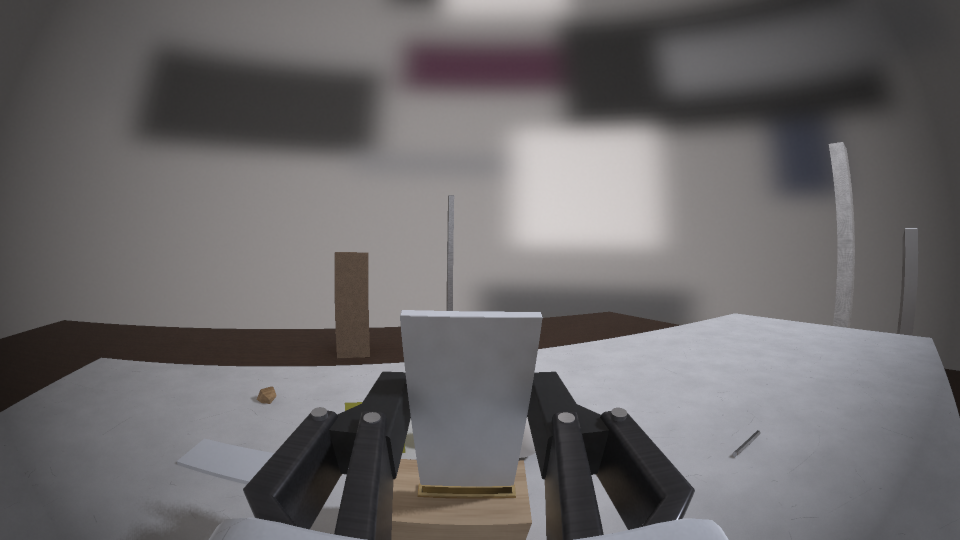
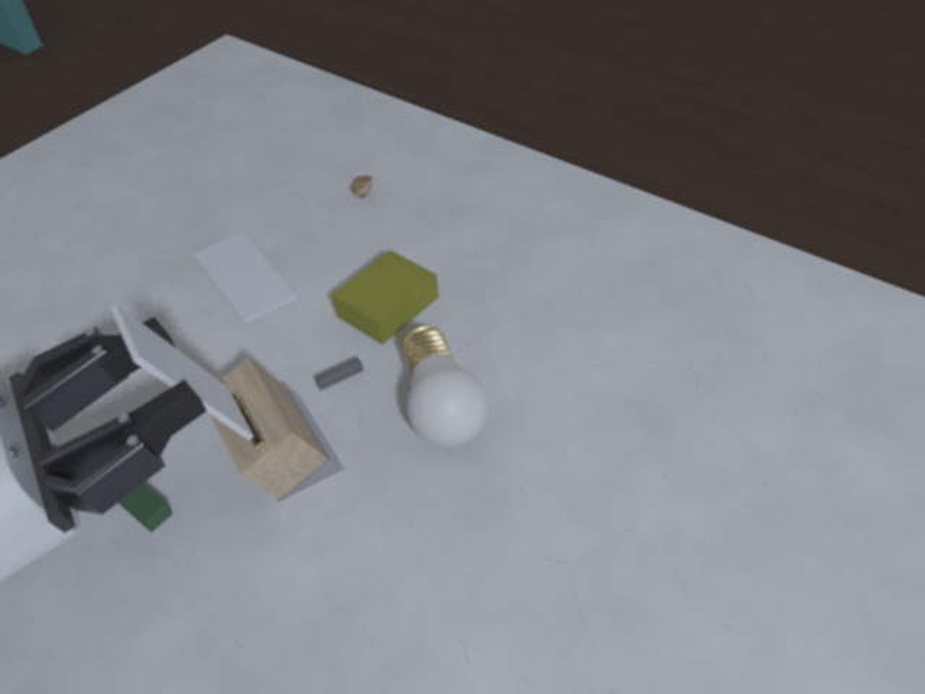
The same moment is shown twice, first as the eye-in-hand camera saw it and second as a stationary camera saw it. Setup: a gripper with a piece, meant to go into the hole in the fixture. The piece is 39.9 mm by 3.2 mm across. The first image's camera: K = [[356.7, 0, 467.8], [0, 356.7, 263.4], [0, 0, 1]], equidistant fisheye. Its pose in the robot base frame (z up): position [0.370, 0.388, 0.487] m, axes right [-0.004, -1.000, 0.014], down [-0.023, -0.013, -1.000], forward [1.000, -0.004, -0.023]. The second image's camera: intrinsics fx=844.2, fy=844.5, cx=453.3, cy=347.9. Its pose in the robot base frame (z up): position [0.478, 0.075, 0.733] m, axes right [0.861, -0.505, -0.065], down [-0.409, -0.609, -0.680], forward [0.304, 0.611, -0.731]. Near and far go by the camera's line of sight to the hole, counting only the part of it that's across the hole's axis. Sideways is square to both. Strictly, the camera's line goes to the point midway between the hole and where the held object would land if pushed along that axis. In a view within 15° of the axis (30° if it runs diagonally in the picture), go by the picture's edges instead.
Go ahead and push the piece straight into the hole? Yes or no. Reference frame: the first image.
Yes. It's lined up and straight, so push it straight in.
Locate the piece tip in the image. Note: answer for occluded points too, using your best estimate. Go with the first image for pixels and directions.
x=467, y=483
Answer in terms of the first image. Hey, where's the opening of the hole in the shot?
x=466, y=490
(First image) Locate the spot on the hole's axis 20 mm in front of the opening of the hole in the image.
x=467, y=467
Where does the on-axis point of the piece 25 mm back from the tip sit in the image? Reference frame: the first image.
x=467, y=450
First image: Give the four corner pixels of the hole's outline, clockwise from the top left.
x=422, y=486, x=511, y=486, x=512, y=493, x=421, y=492
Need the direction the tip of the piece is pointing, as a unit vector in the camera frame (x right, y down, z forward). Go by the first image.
[-0.02, 0.92, 0.39]
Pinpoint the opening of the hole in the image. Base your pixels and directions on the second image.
x=244, y=417
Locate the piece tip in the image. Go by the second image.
x=237, y=412
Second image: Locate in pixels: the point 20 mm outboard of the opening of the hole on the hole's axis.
x=222, y=402
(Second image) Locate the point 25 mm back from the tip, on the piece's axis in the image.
x=209, y=392
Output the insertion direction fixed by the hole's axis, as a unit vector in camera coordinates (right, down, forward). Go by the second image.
[0.38, 0.48, 0.79]
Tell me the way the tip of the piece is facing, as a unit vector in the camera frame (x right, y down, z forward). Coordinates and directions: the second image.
[0.38, 0.48, 0.79]
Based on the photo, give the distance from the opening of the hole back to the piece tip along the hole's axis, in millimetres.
6.5
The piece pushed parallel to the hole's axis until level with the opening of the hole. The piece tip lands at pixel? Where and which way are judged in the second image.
x=244, y=417
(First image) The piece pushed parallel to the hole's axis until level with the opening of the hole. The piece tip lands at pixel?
x=466, y=490
